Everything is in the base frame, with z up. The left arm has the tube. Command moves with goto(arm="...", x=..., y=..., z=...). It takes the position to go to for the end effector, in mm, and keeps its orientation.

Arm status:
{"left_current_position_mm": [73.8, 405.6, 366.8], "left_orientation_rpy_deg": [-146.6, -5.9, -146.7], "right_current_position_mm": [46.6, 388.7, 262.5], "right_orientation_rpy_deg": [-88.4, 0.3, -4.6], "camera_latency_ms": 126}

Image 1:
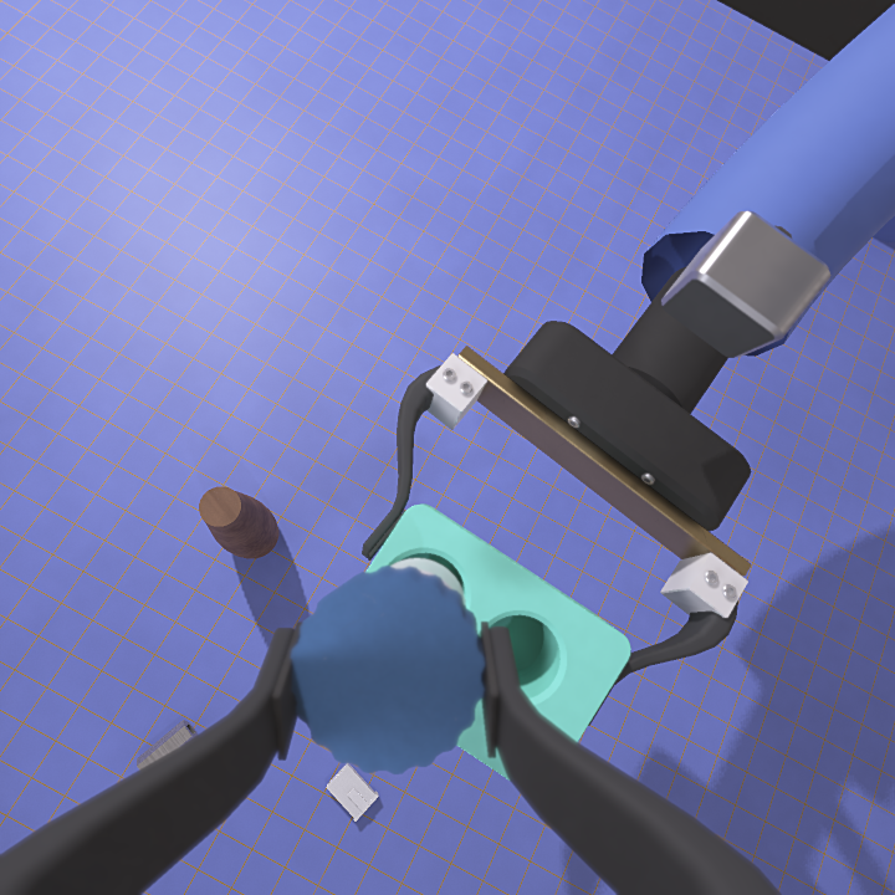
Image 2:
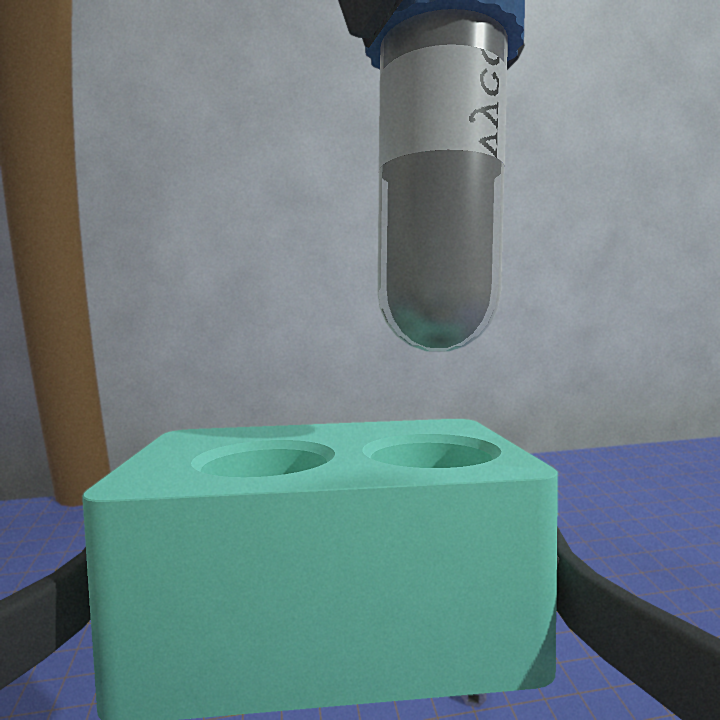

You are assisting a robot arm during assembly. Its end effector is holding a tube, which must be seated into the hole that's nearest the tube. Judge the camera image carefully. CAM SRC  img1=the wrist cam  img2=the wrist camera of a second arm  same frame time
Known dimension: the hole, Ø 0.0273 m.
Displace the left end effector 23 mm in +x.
goto(arm="left", x=96.8, y=405.6, z=366.8)
